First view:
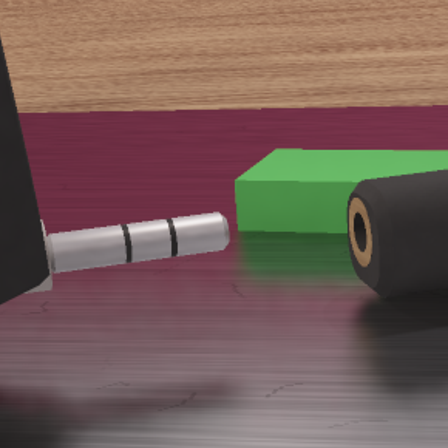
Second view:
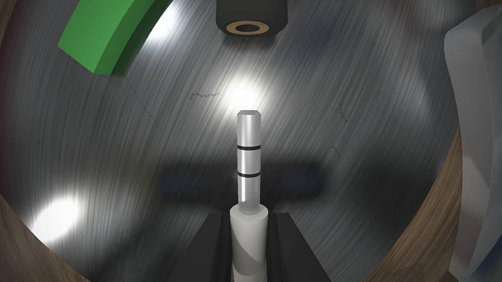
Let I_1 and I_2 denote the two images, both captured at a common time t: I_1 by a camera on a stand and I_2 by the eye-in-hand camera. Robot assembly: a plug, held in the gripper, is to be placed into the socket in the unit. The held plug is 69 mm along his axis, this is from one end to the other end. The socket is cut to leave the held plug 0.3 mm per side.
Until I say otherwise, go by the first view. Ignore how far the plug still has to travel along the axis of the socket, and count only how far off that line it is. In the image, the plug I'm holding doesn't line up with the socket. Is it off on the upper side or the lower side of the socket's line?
upper
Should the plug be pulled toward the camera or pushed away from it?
pushed
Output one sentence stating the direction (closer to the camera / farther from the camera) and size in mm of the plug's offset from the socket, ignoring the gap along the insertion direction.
The plug is 1.3 mm closer to the camera.
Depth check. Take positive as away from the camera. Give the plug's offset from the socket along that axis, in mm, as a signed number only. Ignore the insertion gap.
-1.3
